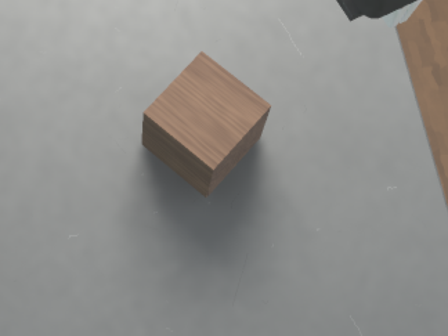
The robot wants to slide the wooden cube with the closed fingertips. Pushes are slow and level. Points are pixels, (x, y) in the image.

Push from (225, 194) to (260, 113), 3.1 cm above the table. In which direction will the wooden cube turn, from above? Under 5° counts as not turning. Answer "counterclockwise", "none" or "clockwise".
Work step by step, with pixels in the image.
In the image, it goes mostly up.
The center of mass is at (204, 125).
The push's line passes right of the center of mass.
Pushing up, right of the center of mass, turns it counterclockwise.
Answer: counterclockwise
